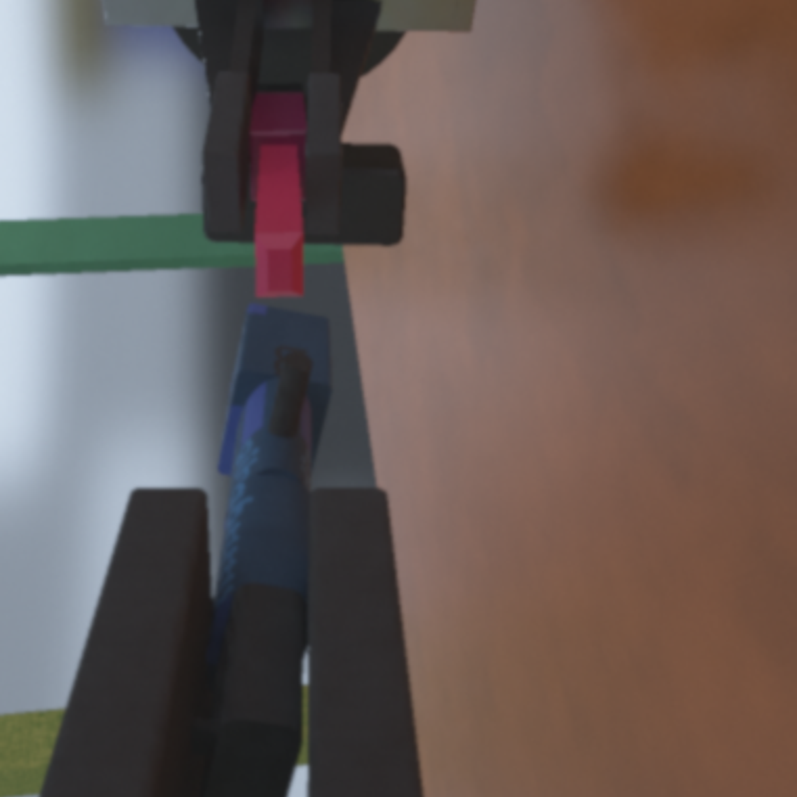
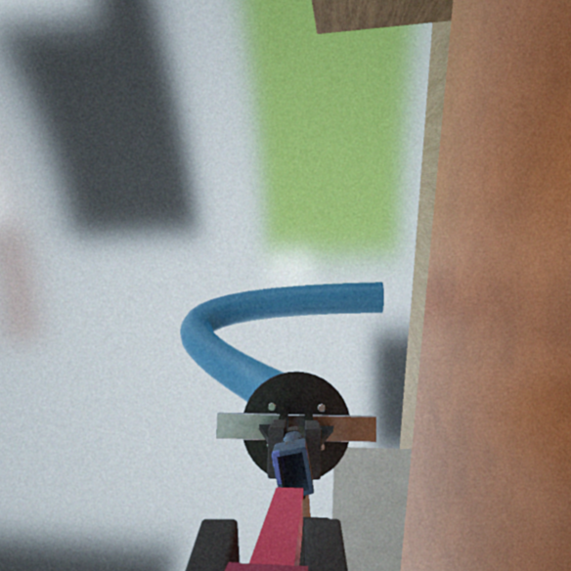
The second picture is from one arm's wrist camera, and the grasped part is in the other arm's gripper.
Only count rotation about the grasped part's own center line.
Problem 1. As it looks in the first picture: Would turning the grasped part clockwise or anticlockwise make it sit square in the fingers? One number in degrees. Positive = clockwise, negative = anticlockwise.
-12
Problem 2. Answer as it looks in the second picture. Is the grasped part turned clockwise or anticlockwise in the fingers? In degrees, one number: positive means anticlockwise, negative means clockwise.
12
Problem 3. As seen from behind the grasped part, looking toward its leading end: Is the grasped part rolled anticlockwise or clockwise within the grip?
clockwise
